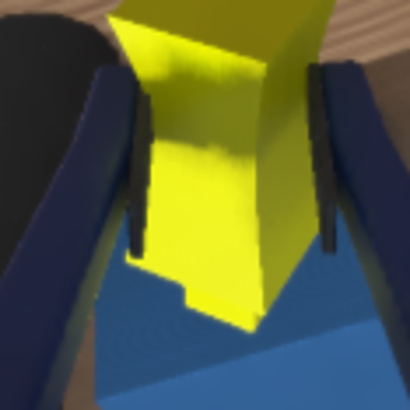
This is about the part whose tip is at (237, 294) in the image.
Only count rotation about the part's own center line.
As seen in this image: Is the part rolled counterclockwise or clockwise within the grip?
Clockwise

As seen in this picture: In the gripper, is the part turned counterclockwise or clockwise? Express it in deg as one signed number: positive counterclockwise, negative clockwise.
-29

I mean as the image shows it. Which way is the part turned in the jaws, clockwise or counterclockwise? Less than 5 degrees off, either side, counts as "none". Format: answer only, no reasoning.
Clockwise

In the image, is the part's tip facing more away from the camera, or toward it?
Away

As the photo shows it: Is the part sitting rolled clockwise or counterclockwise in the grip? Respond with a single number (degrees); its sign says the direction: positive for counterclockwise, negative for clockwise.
-29
